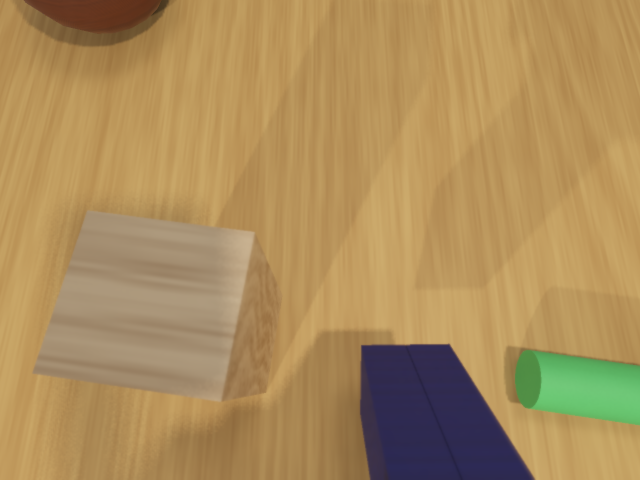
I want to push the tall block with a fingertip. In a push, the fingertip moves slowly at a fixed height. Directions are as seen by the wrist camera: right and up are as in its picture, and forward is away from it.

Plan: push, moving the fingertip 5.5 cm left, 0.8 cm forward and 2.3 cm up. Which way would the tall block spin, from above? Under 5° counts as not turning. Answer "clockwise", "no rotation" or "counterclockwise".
counterclockwise

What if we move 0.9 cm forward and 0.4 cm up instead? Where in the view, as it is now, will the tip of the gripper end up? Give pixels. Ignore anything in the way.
(396, 353)

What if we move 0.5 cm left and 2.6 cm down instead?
(383, 471)

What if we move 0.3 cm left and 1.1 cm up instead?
(390, 336)
